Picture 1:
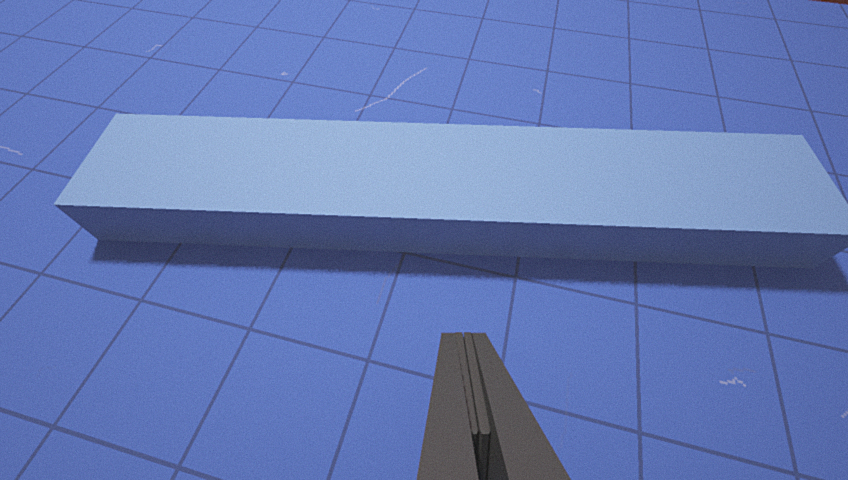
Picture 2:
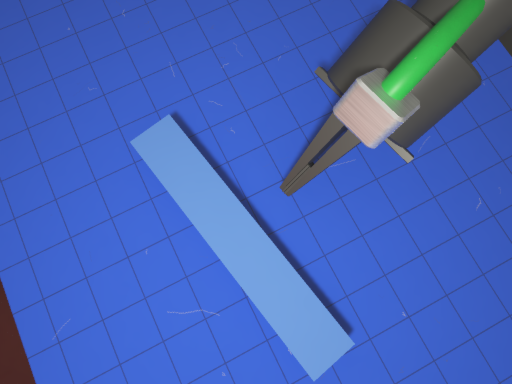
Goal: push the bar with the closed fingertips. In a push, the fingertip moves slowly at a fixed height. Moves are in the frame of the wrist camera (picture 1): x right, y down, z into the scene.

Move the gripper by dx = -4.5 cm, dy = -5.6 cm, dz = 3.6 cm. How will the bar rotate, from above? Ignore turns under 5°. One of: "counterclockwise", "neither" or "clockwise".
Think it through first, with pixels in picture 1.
The push goes from [462, 353] to [326, 169].
In picture 1, it goes mostly up.
The center of mass is at [448, 187]. Projected to the push's height, it's at [449, 183].
The push's line passes left of the center of mass.
Pushing up, left of the center of mass, turns it clockwise.
Answer: clockwise

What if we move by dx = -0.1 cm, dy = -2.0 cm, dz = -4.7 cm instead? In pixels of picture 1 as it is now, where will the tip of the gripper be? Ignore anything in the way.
[485, 310]
